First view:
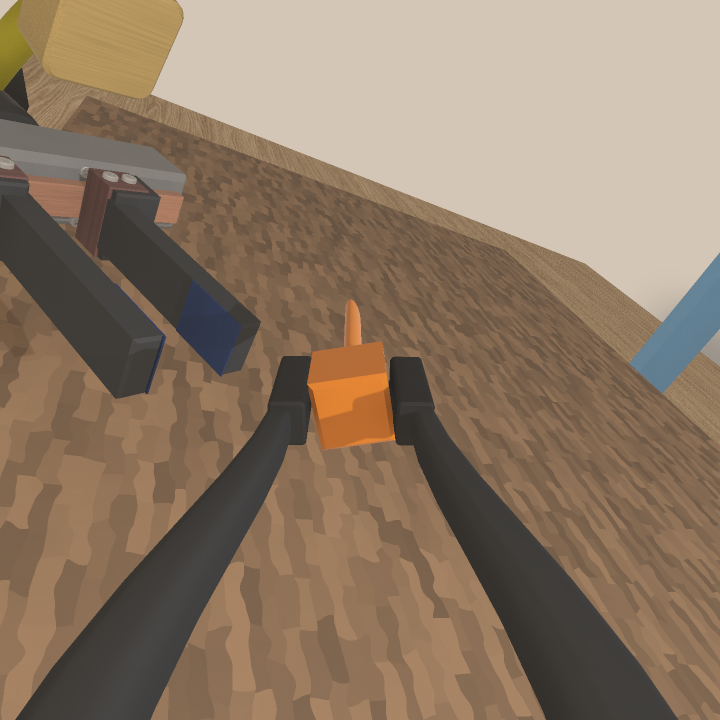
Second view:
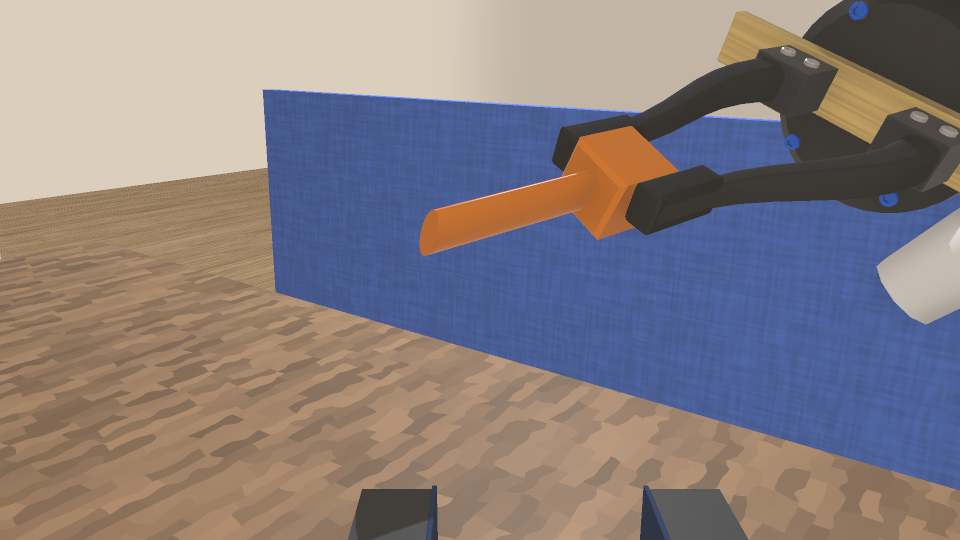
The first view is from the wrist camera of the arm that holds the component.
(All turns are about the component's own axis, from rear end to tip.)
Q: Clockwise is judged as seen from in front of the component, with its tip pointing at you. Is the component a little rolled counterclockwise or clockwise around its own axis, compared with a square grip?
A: Clockwise

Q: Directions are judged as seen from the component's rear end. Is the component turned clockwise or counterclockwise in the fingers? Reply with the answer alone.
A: Counterclockwise

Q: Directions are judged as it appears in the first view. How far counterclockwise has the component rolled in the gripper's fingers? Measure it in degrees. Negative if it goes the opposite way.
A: 9.8
